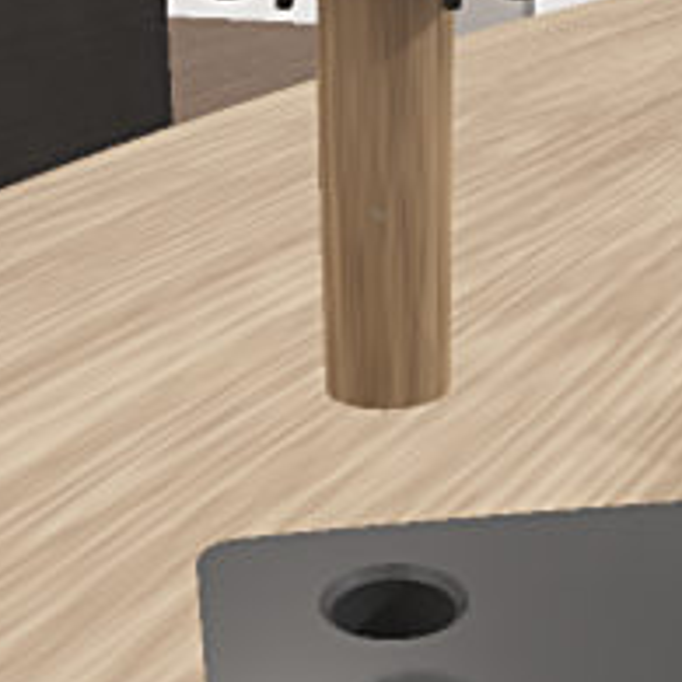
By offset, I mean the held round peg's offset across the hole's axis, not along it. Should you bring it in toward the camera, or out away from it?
In toward the camera
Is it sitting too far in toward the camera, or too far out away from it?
Too far out away from it
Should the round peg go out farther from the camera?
No
